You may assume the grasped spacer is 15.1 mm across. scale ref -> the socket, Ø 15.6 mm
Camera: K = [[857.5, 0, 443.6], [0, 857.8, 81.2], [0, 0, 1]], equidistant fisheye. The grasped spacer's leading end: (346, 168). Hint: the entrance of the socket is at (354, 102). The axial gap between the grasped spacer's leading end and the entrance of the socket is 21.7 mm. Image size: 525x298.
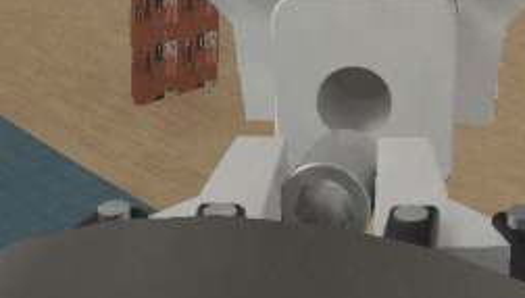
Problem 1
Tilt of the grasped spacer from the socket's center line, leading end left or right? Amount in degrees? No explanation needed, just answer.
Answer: Right, 5°

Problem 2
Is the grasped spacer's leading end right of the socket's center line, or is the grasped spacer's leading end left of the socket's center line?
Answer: Right

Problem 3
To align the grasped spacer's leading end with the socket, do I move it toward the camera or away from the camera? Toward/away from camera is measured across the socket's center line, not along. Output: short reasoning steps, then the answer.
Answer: Leading end at (346, 168), socket at (354, 102)
Gap along the axis ≈ 21.7 mm
Pushed straight in, it lands at (355, 128)
Its miss has a component of 24.4 px away from the camera
Scale that way ≈ 4.57 px/mm
Offset = 24.4 / 4.57 = 5.3 mm
Answer: Toward

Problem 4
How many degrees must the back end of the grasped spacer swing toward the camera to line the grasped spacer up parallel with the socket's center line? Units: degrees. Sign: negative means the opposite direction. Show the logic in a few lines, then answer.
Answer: If it were straight, the grasped spacer would be seen about 23° from end-on
It's seen about 19° from end-on
Its back end leans 23 - 19 = 4° toward the camera, so its leading end points away from the camera
Answer: -4

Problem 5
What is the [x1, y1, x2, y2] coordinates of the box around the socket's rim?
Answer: [316, 66, 391, 138]

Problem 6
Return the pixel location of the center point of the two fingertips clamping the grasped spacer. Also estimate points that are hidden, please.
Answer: (333, 179)

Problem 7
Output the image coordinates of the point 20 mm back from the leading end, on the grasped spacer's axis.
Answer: (326, 203)

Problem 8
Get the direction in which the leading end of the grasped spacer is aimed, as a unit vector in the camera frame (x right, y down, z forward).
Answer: [0.05, -0.18, 0.98]

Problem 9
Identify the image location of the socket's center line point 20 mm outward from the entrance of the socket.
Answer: (345, 137)
